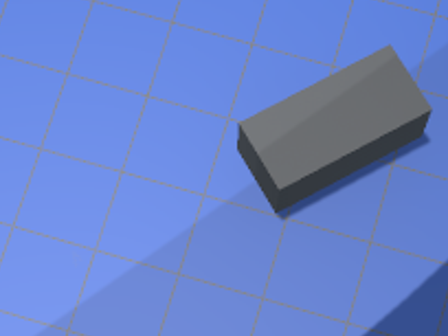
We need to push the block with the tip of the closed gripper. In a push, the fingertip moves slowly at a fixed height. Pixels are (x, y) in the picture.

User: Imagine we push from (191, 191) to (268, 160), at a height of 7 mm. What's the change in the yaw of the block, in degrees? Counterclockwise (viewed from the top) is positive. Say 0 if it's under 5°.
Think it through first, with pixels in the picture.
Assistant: In the picture, it goes mostly right.
The center of mass is at (332, 129). Projected to the push's height, it's at (331, 134).
The push's line passes through the center of mass.
Pushing right, through the center of mass, slides it with almost no turn.
Answer: 0
